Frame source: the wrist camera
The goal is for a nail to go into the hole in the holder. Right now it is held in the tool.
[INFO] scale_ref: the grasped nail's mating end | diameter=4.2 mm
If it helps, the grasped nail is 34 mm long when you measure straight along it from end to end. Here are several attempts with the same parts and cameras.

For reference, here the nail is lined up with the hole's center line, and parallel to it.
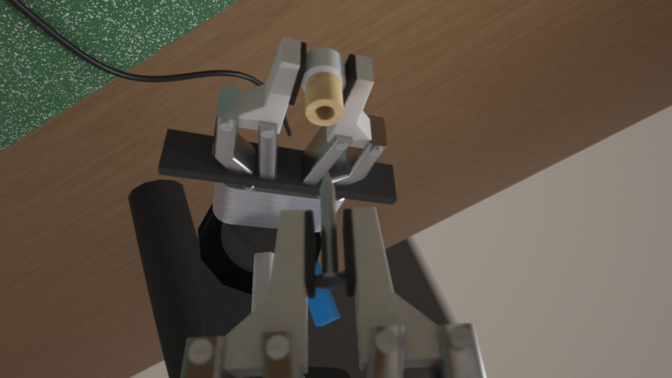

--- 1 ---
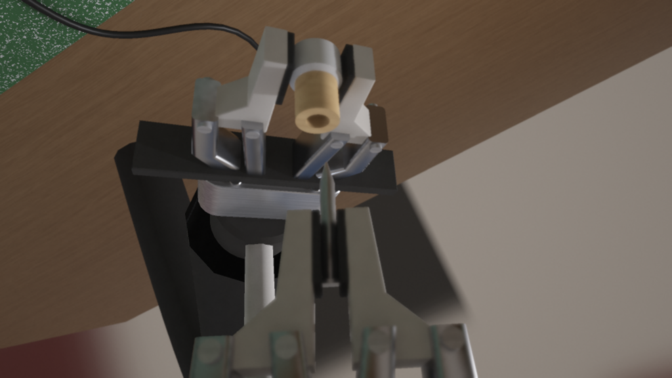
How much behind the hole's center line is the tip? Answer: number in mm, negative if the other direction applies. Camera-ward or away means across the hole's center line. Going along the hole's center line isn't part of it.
7.3
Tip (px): (326,162)
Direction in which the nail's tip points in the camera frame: [-0.05, -0.94, 0.33]
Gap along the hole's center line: 9.0 mm

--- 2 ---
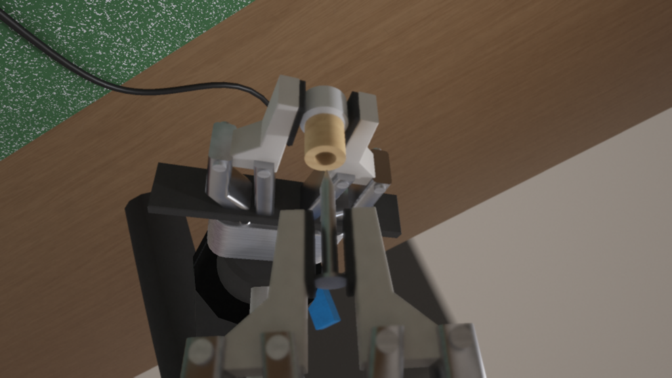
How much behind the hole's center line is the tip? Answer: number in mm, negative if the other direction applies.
0.1
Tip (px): (326,170)
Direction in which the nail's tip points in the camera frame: [-0.05, -0.84, 0.54]
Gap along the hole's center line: 4.2 mm

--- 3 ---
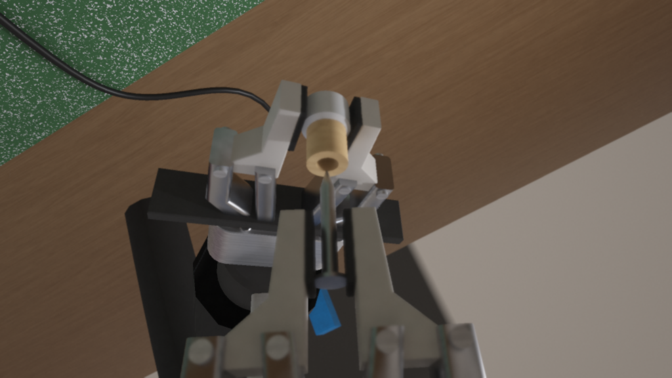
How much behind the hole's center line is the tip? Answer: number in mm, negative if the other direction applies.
0.6
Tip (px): (326,171)
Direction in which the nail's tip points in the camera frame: [-0.05, -0.83, 0.55]
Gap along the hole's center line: 1.9 mm

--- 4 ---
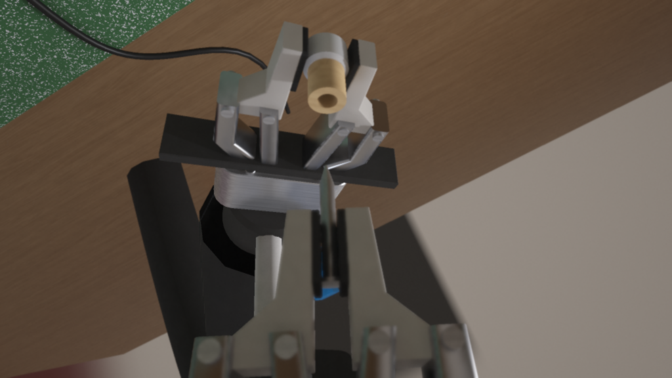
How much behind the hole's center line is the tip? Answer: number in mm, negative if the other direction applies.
-0.6
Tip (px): (325,165)
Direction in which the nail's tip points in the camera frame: [-0.06, -0.91, 0.42]
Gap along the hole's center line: 24.6 mm

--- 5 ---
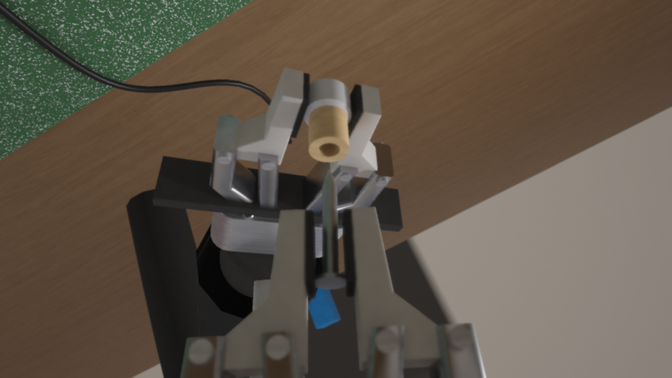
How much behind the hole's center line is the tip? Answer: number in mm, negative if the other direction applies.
-0.3
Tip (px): (329,170)
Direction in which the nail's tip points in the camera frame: [-0.03, -0.85, 0.53]
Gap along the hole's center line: 7.6 mm

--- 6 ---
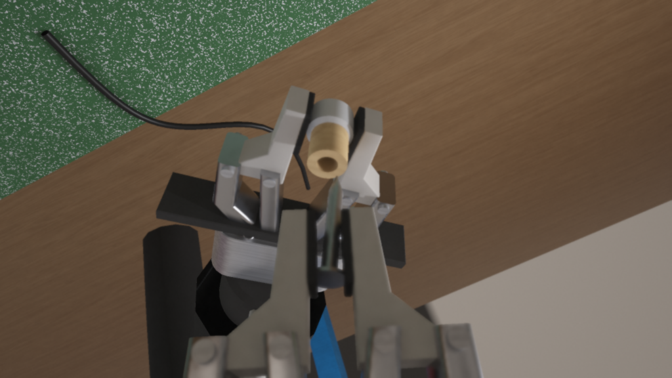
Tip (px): (337,176)
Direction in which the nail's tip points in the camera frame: [0.05, -0.75, 0.66]
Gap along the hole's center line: 4.6 mm

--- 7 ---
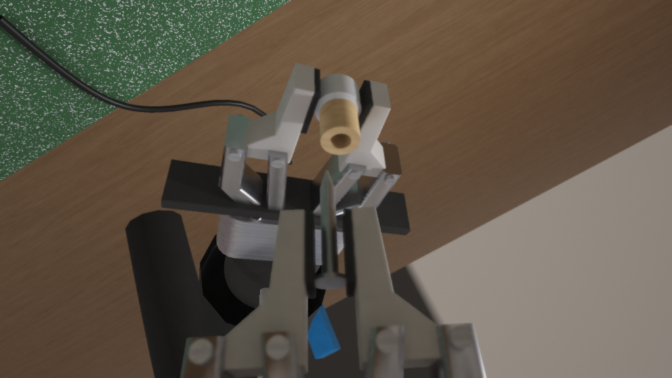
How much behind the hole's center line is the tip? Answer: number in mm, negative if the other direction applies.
0.9
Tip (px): (326,170)
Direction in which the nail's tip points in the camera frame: [-0.05, -0.84, 0.54]
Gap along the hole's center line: 10.4 mm
